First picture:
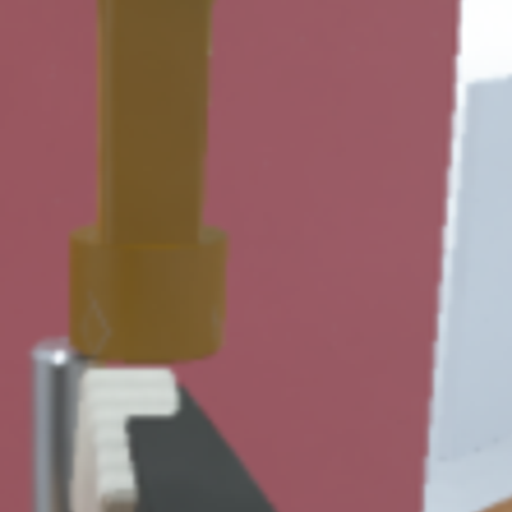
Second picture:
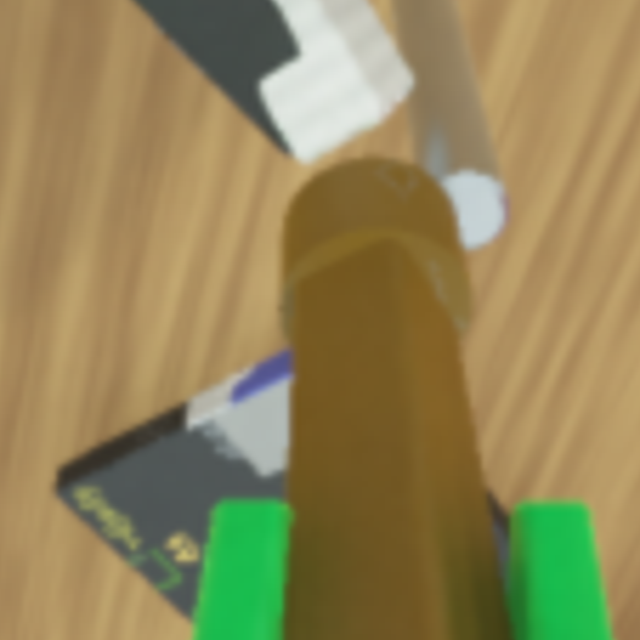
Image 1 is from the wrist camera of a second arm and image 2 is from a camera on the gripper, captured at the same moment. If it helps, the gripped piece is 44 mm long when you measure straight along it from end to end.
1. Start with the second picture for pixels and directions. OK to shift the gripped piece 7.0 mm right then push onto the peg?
Yes. It's already straight, so go ahead.
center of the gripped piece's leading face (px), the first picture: (145, 345)
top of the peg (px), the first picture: (68, 345)
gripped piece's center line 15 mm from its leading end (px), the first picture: (149, 166)
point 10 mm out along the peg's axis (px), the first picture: (68, 230)
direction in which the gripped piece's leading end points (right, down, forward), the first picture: [0.03, 0.95, 0.30]
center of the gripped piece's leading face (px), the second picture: (370, 231)
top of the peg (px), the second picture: (466, 217)
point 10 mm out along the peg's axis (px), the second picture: (482, 298)
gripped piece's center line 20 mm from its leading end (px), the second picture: (384, 417)
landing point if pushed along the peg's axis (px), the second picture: (370, 226)
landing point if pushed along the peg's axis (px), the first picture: (145, 352)
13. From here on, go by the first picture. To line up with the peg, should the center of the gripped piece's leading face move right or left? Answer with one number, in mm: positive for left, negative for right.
6.6
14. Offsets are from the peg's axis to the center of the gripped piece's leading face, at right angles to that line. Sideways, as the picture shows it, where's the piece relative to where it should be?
Too far right
